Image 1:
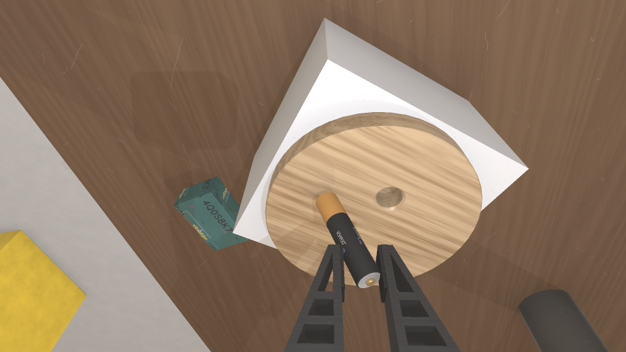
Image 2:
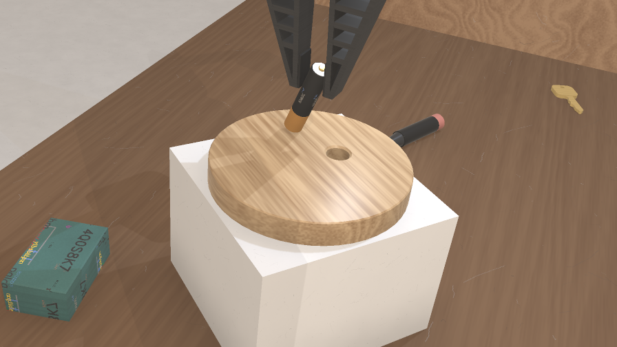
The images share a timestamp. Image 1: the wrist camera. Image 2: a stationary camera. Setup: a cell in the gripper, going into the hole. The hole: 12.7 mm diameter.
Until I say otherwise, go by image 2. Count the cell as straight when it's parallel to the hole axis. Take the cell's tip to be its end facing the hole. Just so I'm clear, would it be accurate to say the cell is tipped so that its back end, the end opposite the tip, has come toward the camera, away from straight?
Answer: Yes
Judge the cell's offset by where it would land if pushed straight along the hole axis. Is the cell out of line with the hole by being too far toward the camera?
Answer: No
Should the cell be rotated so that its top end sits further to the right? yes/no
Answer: no
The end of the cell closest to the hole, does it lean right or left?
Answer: It leans left.
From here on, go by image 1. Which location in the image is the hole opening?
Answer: [389, 199]
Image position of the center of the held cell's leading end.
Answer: [325, 199]
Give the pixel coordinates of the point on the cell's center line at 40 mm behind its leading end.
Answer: [364, 271]
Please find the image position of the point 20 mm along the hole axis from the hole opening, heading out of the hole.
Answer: [397, 229]
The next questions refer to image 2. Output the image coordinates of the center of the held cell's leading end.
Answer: [293, 125]
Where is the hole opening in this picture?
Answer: [338, 152]
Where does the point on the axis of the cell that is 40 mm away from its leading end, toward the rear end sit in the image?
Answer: [318, 74]
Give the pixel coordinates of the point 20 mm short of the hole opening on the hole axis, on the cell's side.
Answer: [343, 119]
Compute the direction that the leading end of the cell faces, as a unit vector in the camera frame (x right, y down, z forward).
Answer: [-0.34, 0.59, 0.73]
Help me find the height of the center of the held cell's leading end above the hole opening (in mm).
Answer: 3.6 mm
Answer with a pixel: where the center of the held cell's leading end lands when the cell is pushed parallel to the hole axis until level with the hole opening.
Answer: [292, 131]
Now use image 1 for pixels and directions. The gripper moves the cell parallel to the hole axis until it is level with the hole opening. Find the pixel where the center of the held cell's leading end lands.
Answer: [325, 194]
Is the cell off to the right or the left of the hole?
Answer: It's off to the left.
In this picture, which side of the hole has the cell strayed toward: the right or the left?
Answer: It has strayed toward the left.
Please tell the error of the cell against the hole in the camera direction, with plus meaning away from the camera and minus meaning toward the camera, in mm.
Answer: -8.0 mm
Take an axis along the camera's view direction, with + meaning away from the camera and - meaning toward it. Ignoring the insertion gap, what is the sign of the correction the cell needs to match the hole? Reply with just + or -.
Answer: +
